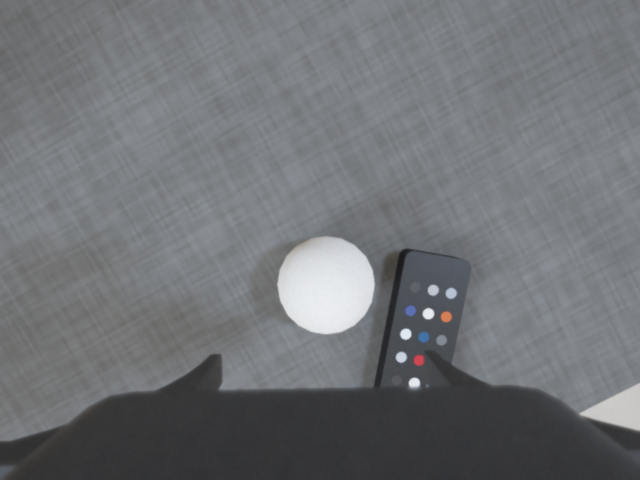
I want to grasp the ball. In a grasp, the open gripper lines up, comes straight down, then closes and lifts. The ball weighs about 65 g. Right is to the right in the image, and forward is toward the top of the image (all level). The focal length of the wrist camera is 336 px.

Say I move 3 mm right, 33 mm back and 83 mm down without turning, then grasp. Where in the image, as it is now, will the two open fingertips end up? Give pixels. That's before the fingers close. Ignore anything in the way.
(269, 357) and (383, 355)

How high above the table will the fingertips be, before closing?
43 mm

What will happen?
The fingers miss it, and close on air.

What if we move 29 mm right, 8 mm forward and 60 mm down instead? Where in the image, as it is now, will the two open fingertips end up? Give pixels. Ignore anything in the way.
(312, 300) and (444, 297)

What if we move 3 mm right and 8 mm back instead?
(232, 390) and (432, 387)

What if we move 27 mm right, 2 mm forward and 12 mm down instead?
(303, 346) and (484, 343)

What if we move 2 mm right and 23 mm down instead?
(244, 342) and (412, 339)

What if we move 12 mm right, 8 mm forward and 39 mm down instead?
(273, 310) and (423, 308)

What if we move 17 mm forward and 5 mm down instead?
(225, 314) and (420, 311)

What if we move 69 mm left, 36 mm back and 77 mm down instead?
(140, 367) and (258, 365)
